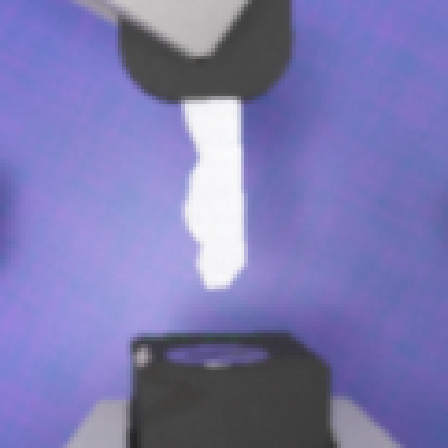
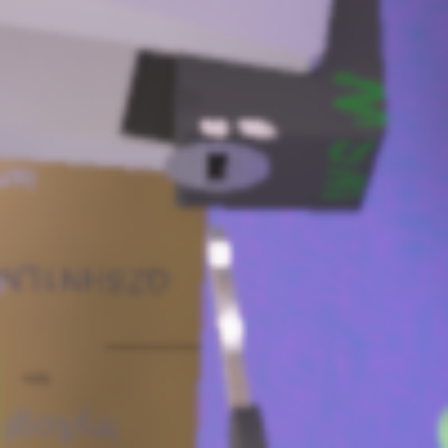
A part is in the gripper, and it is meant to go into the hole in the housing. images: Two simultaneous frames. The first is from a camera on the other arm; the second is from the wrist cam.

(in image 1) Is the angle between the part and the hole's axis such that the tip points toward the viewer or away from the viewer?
toward
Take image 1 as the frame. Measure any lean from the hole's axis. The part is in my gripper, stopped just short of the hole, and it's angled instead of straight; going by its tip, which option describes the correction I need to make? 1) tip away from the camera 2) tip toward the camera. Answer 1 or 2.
1
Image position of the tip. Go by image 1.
[215, 287]
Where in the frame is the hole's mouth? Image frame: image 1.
[217, 355]
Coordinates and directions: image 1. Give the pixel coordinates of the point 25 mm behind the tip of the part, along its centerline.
[208, 94]
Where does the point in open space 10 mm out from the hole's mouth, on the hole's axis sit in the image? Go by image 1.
[217, 277]
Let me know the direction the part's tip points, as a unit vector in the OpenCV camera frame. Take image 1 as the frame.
[0.03, 1.00, 0.04]
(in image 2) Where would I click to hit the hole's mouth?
[216, 166]
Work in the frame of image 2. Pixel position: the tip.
[215, 229]
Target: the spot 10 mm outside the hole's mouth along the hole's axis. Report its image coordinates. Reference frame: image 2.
[216, 240]
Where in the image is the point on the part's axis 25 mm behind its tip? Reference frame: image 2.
[242, 425]
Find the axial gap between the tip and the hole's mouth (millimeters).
8.7 mm
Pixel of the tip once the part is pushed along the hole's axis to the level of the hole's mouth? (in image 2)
[215, 166]
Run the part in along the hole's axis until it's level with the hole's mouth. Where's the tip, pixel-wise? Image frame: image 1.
[215, 355]
